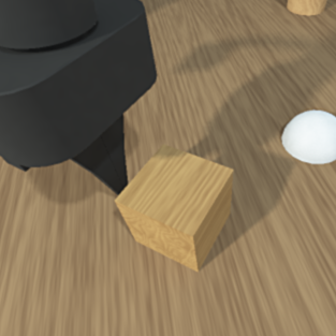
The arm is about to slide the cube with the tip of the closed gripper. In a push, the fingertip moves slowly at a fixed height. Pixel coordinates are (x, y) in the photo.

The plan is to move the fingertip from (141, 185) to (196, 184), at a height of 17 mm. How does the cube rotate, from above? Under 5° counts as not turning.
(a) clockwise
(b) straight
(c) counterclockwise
a
